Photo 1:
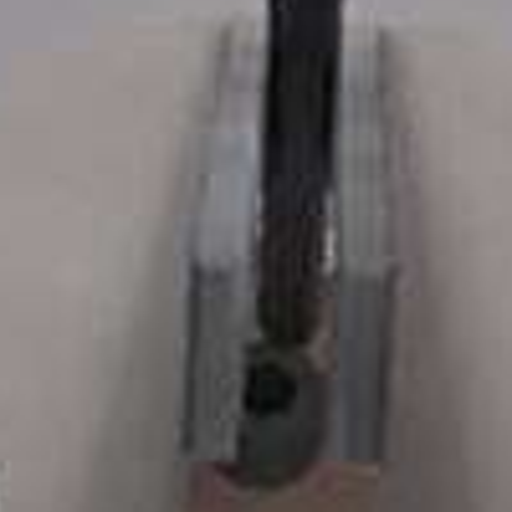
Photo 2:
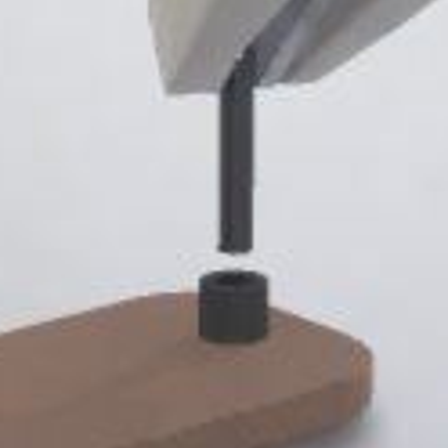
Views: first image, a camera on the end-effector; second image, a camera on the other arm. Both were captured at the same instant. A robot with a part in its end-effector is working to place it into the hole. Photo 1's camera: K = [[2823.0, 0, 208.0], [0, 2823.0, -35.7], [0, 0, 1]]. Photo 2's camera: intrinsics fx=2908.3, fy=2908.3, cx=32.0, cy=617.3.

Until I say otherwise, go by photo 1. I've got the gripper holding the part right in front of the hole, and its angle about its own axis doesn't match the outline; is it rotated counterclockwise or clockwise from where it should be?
It's rotated 16.6° clockwise from where it should be.
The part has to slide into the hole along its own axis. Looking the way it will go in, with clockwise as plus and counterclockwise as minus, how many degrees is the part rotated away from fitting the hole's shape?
+16.6°
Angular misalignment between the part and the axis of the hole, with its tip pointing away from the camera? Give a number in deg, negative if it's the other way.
0.2
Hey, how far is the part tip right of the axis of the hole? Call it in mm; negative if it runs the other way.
1
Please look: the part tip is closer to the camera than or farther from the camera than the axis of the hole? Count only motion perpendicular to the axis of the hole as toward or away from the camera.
Farther
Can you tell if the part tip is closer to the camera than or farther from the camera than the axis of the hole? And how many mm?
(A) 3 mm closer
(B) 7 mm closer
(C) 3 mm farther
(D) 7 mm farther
C
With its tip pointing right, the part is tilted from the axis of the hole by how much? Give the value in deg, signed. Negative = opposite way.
-0.1
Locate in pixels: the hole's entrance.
(265, 389)
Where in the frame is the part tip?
(289, 326)
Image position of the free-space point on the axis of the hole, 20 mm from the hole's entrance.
(272, 196)
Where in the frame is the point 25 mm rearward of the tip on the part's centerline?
(302, 71)
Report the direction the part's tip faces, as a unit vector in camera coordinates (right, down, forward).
[0.00, 0.63, 0.77]
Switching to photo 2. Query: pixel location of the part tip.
(235, 250)
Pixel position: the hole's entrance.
(233, 280)
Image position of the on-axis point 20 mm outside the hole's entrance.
(235, 85)
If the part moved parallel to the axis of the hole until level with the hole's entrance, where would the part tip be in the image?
(235, 269)
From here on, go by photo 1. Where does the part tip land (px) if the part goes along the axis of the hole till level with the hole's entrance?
(288, 345)
